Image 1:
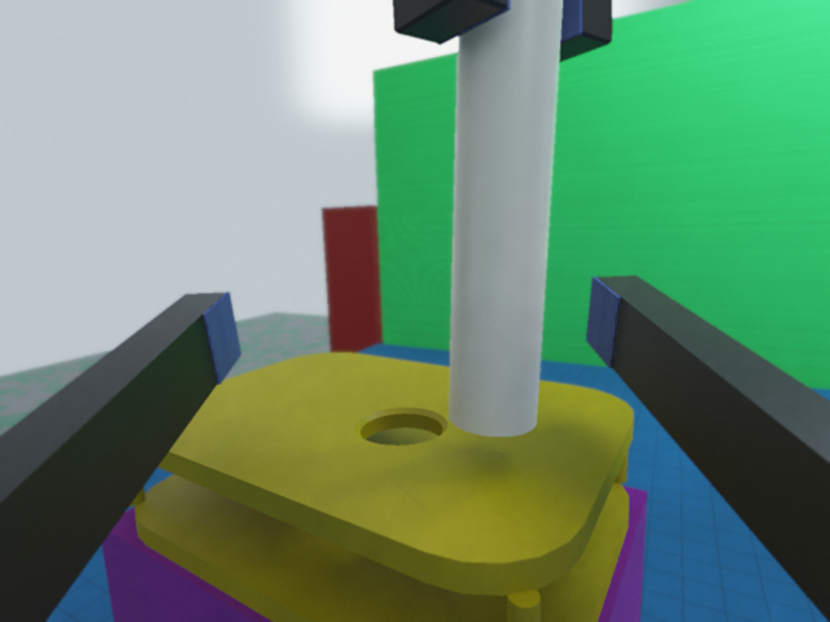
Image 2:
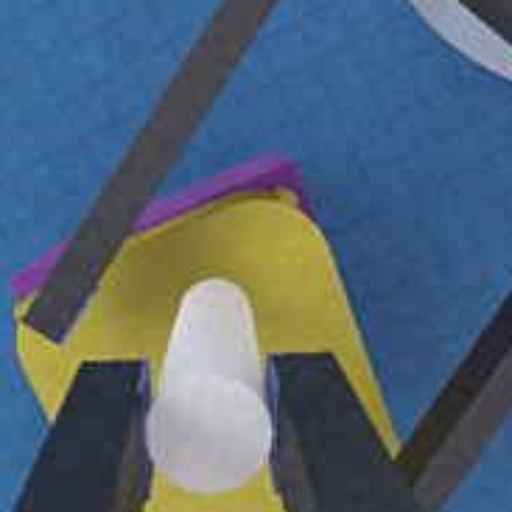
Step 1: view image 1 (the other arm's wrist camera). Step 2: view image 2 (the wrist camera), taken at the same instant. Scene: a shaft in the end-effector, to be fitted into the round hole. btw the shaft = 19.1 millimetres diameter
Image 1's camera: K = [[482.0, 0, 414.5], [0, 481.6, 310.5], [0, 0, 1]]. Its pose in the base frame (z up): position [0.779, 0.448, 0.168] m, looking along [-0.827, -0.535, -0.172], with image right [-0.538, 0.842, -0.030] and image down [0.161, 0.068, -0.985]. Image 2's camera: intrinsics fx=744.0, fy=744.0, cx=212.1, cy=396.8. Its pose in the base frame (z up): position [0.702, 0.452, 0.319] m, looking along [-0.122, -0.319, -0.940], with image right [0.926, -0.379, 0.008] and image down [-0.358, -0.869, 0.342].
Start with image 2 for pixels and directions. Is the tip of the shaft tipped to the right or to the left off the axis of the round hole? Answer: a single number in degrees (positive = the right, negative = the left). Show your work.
Tip at (215, 314)
50 mm back along its center line: (212, 364)
If it were straight, that would be at (218, 373)
The difference has a component of 4.8 px to the left
At about 4.96 px/mm, that's 4.8 / 4.96 = 1.0 mm
Its tail end leans asin(1.0 / 50) = 1° that way, so its tip points to the right
So: 1

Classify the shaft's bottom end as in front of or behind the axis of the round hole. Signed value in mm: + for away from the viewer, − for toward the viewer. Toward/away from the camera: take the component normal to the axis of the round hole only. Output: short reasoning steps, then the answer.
Image 2: tip at (215, 314), round hole at (234, 400)
Image 1: tip at (492, 417), round hole at (401, 424)
Let g be the gap along the axis, d the offset away from image 2's camera, and s the offset to the right in image 2
s ≈ -3.4 mm
In image 2 it looks -23.2 mm out along the axis: 0.35 g + 0.94 d + 0.02 s = -23.2
In image 1 it looks 0.6 mm out along the axis: 0.92 g + 0.31 d - 0.24 s = 0.6
Solving: g = 9.2 mm, d = -28.0 mm
So: -28.0

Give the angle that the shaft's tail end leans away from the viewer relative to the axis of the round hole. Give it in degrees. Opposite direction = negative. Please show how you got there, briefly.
Tip at (215, 314)
50 mm back along its center line: (212, 364)
If it were straight, that would be at (218, 373)
The difference has a component of 9.5 px toward the viewer
At about 4.73 px/mm, that's 9.5 / 4.73 = 2.0 mm
Its tail end leans asin(2.0 / 50) = 2° that way, so its tip points away from the viewer
So: -2

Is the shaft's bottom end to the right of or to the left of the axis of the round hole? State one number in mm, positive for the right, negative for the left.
-3.4
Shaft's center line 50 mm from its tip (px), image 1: (502, 182)
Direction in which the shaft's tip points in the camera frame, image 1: [-0.01, 0.98, 0.19]
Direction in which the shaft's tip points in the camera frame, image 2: [0.01, -0.31, 0.95]
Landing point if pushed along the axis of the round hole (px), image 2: (215, 306)
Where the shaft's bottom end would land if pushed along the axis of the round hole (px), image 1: (492, 457)

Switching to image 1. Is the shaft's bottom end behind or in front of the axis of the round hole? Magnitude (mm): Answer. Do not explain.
In front, 18.4 mm

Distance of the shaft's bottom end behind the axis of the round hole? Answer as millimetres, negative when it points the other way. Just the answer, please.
-18.4
